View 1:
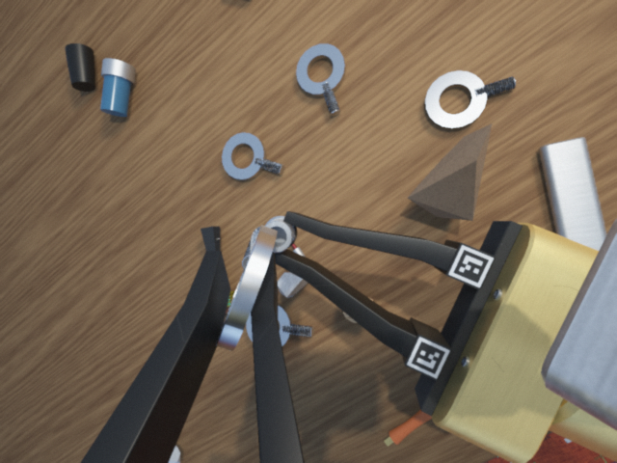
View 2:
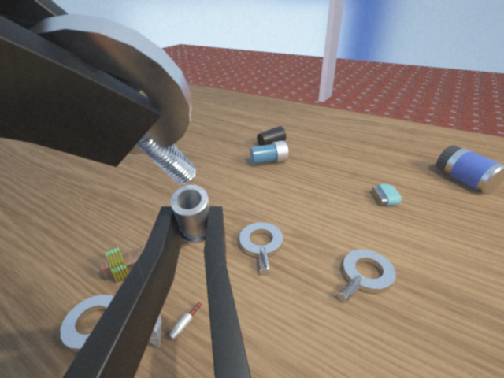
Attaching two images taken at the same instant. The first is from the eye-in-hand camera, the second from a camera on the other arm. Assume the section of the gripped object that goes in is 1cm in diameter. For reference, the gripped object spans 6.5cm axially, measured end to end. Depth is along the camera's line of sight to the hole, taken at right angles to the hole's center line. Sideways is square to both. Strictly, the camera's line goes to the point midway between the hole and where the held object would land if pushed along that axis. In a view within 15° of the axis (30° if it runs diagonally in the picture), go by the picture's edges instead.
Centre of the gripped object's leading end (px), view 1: (263, 235)
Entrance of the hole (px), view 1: (276, 236)
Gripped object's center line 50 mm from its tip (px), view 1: (243, 297)
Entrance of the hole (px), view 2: (189, 199)
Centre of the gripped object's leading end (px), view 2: (185, 174)
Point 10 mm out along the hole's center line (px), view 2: (184, 184)
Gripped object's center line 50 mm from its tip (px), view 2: (91, 79)
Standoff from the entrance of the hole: 0.010 m
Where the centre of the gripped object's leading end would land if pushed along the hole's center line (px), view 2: (189, 189)
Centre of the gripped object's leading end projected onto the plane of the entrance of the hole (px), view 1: (266, 233)
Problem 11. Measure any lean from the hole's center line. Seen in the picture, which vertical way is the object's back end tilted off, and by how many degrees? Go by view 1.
Down, 20°
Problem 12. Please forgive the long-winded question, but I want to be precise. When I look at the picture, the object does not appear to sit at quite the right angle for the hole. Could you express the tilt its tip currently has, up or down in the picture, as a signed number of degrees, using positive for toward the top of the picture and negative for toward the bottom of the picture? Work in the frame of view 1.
+20°
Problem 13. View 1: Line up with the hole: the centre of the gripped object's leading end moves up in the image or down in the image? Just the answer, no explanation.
Down
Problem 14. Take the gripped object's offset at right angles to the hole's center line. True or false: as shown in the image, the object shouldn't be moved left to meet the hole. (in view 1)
True
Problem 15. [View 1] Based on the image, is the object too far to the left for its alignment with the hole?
Yes
